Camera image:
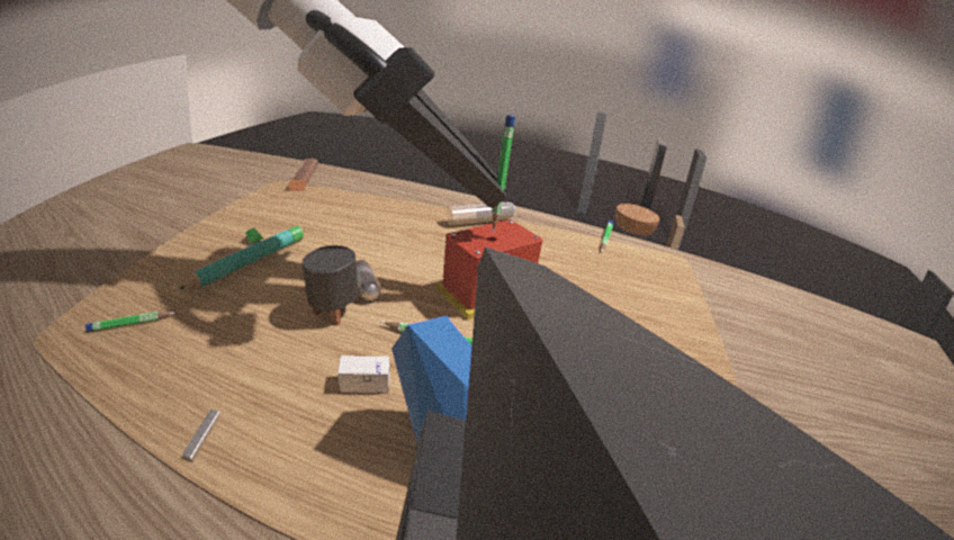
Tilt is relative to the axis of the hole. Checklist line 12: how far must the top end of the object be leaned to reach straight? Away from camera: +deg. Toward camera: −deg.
-12°
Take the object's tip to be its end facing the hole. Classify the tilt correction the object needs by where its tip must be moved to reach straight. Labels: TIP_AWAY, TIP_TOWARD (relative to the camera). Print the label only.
TIP_AWAY
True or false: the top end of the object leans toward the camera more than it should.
False
